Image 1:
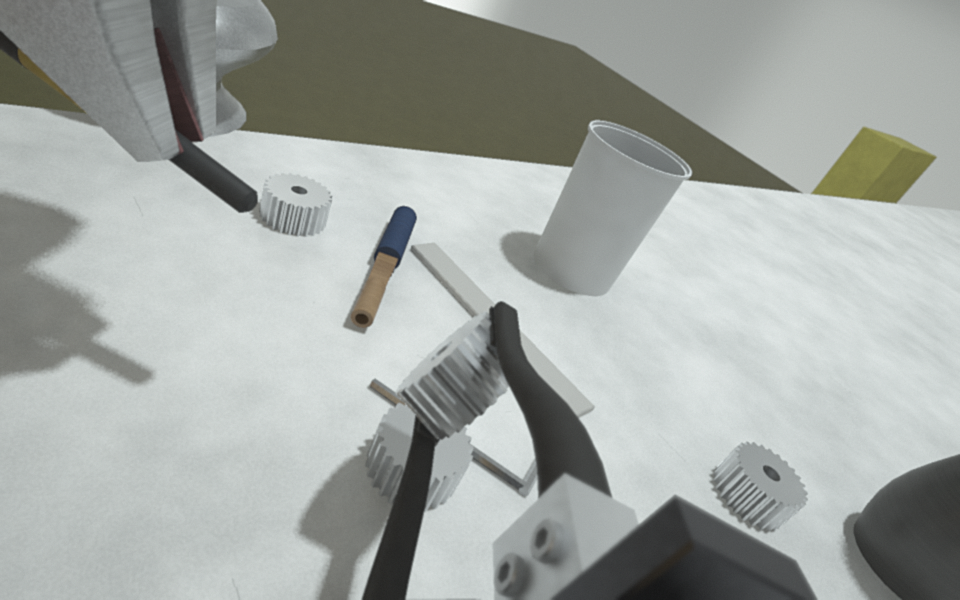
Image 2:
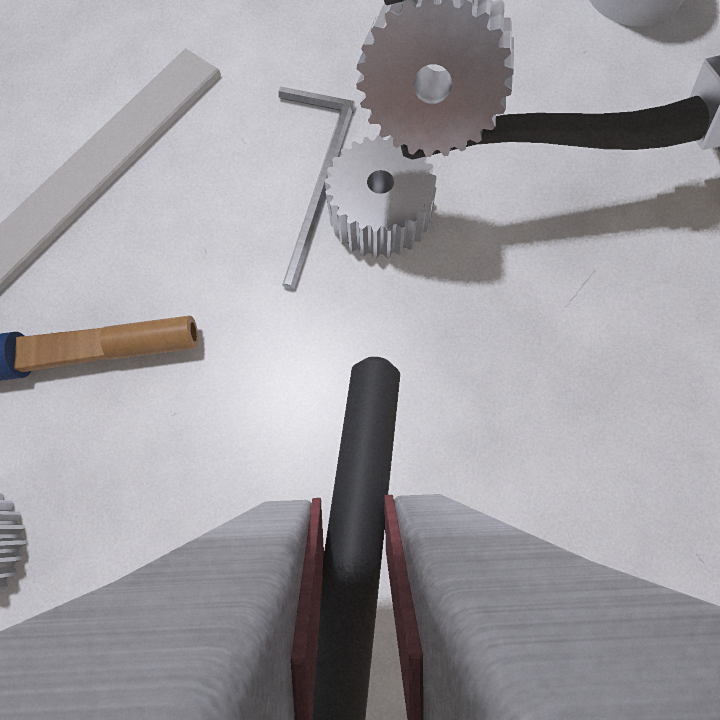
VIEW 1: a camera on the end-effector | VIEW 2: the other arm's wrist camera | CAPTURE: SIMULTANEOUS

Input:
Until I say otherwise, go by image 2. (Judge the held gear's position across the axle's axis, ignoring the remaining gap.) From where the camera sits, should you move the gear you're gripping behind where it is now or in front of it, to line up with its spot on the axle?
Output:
Behind
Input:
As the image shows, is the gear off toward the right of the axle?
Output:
Yes
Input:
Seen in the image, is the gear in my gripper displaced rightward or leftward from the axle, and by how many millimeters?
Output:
Rightward, 4.2 mm
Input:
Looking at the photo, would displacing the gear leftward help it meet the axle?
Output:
Yes
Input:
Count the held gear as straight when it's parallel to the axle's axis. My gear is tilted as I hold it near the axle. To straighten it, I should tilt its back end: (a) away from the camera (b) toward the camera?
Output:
b
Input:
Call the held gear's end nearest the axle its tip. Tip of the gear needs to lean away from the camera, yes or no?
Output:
Yes
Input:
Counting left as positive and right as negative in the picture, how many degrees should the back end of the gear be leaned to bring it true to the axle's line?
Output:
4°
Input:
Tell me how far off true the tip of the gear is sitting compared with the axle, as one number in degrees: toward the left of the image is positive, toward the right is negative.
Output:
4°
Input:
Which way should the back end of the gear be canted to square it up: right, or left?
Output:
It should be canted left.
